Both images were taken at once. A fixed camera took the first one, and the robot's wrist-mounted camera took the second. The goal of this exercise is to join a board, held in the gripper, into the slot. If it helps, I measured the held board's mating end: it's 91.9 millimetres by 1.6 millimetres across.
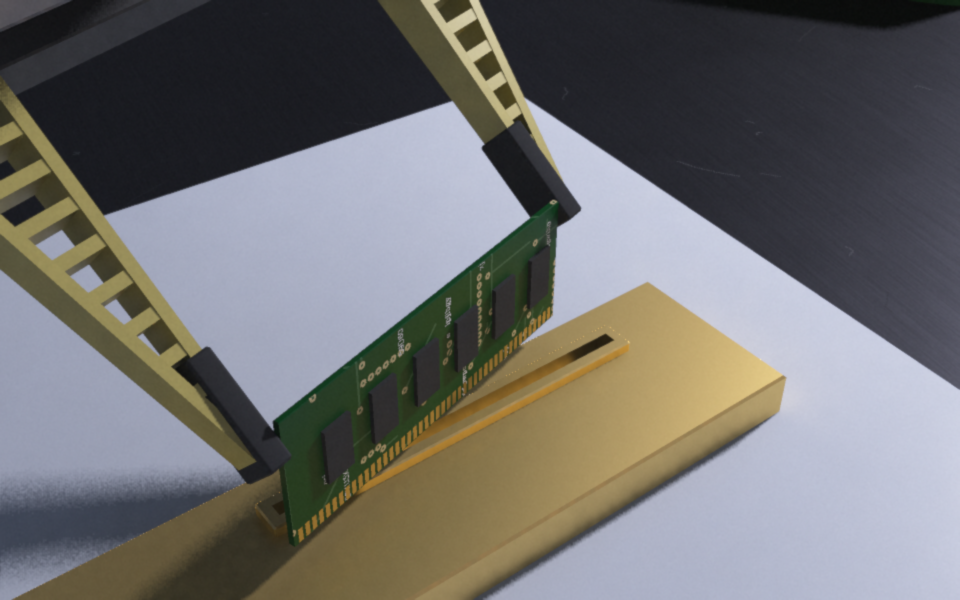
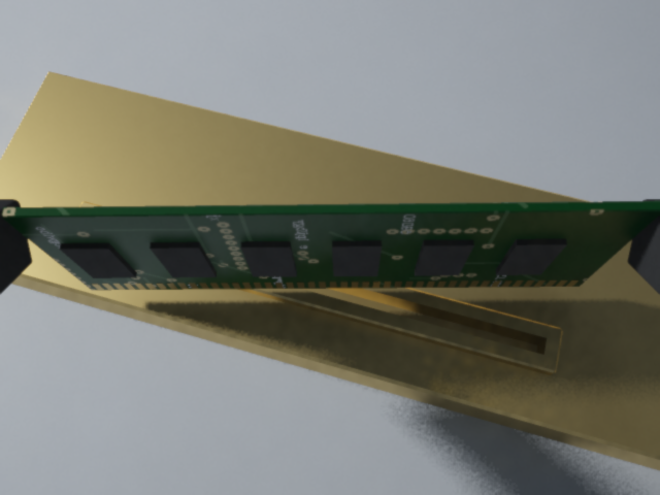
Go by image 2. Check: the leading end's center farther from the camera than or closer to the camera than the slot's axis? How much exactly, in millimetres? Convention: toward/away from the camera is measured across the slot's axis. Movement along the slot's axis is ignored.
closer, 2.3 mm

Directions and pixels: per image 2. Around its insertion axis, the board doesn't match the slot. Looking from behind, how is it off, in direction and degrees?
Counter-clockwise by 16°

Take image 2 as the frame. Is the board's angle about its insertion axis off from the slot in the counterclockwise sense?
Yes.

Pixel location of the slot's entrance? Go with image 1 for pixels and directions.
x=456, y=416

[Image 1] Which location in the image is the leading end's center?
x=435, y=418

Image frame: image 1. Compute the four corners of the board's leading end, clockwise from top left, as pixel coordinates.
x=297, y=537, x=542, y=318, x=547, y=320, x=303, y=540

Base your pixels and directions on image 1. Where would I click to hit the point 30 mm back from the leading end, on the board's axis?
x=432, y=312

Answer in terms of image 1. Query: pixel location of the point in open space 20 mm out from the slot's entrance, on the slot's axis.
x=455, y=348

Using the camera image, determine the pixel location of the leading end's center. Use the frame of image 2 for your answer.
x=333, y=284

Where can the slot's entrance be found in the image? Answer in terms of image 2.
x=304, y=281

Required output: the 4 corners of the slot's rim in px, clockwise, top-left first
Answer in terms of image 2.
x=91, y=215, x=542, y=337, x=540, y=353, x=85, y=229

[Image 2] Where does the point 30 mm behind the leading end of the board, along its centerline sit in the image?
x=329, y=219

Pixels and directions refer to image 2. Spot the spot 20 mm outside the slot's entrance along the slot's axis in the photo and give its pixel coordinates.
x=297, y=242

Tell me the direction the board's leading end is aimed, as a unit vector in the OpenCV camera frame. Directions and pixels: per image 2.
[0.02, 0.37, 0.93]

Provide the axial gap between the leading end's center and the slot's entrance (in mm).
2.8 mm

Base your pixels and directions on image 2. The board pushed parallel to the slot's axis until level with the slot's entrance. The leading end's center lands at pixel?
x=333, y=289

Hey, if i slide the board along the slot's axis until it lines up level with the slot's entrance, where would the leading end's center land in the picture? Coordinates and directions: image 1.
x=435, y=427
